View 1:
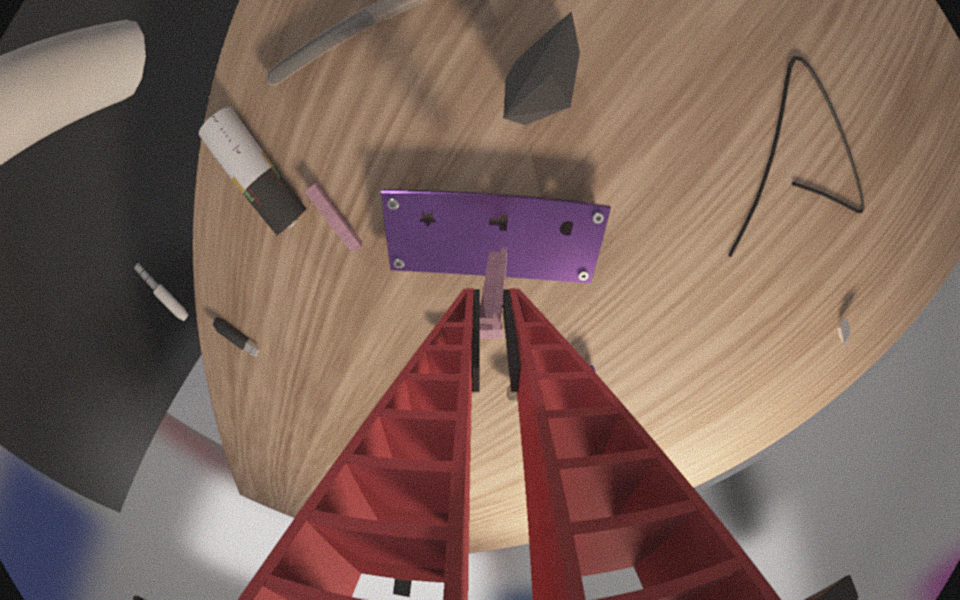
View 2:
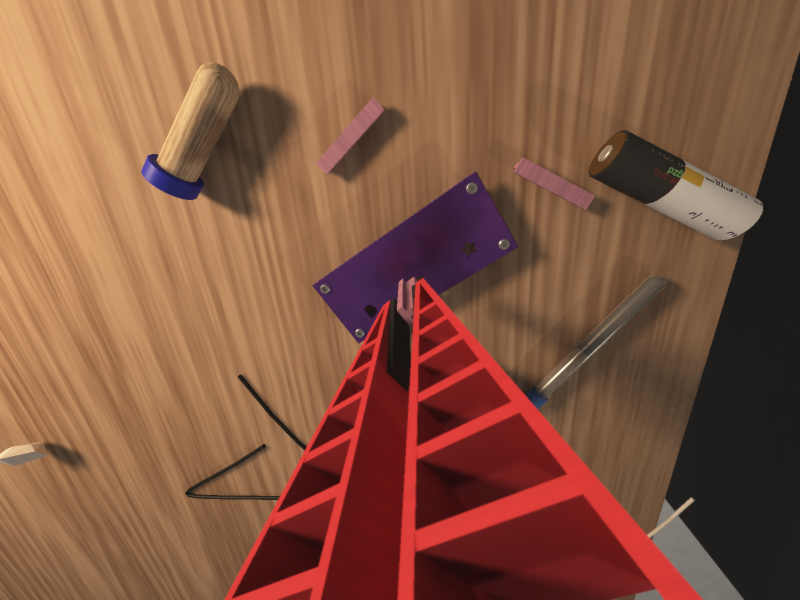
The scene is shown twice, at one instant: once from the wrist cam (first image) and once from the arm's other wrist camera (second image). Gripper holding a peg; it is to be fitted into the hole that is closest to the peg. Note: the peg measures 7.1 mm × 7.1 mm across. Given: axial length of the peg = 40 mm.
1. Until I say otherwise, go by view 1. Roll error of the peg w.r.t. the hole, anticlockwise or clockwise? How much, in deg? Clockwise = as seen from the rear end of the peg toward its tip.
3° anticlockwise

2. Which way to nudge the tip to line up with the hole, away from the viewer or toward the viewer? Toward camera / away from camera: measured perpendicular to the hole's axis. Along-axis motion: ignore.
toward

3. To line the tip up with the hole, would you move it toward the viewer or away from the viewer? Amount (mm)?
6 mm toward

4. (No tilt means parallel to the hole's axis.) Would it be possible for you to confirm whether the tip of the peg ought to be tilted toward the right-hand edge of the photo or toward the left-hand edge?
It ought to be tilted toward the left-hand edge.

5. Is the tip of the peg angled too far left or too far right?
Too far right
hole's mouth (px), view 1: (498, 222)
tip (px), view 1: (498, 254)
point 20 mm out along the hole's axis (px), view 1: (498, 245)
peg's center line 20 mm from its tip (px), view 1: (494, 283)
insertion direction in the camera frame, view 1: [0.05, -0.64, 0.77]
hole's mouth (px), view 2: (417, 281)
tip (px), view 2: (409, 283)
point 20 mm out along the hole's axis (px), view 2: (416, 293)
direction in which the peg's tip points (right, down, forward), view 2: [0.01, -0.31, 0.95]
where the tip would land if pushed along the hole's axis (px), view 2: (410, 273)
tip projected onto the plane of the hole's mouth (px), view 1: (498, 234)
